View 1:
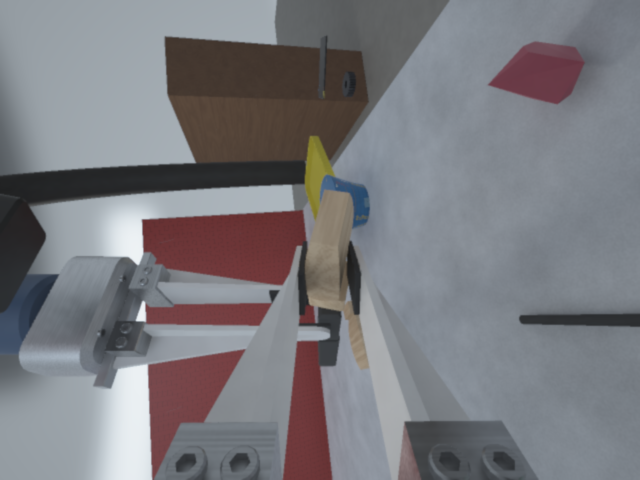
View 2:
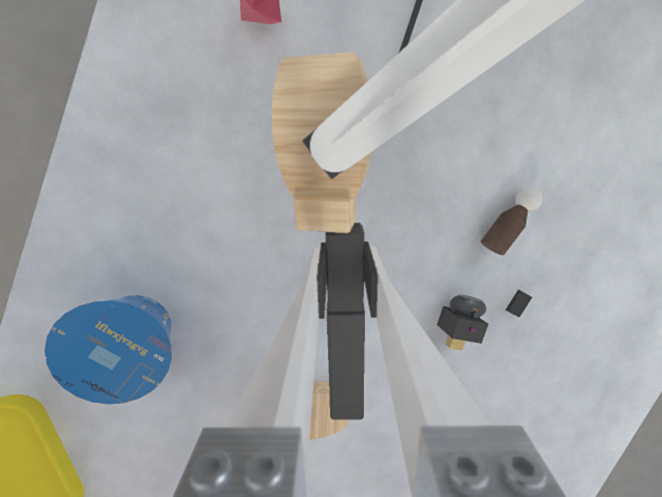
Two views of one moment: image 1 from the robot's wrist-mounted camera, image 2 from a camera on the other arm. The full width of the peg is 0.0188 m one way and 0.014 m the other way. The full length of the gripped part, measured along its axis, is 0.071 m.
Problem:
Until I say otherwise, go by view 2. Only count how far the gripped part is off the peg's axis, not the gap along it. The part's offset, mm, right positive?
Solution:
-8.5 mm
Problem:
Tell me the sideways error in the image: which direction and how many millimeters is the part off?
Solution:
Left, 8.5 mm
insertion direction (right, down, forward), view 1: [0.01, 0.56, 0.83]
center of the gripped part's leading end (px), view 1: (330, 288)
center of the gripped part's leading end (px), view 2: (327, 224)
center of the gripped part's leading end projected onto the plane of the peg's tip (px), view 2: (327, 225)
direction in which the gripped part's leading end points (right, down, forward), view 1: [0.03, 0.56, 0.83]
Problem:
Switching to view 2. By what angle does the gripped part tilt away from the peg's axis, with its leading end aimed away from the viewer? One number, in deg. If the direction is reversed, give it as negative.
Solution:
1.0
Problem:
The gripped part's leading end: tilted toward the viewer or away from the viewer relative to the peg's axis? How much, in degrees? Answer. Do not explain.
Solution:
1.0° away
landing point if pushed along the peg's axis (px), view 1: (330, 289)
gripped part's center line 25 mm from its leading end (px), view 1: (330, 268)
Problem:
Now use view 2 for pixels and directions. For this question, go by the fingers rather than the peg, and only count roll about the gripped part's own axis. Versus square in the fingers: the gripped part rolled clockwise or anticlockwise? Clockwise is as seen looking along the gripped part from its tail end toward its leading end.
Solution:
clockwise
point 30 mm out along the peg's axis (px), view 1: (330, 279)
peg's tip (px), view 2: (344, 225)
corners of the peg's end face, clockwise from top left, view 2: (328, 222), (360, 222), (361, 229), (327, 230)
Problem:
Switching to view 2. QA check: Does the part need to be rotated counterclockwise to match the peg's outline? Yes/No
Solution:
Yes
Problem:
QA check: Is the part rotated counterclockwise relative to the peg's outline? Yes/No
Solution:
No
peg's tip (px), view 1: (329, 302)
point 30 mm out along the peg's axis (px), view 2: (343, 162)
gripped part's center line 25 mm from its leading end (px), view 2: (325, 172)
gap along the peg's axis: 0.8 mm
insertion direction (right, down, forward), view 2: [0.03, 0.92, 0.38]
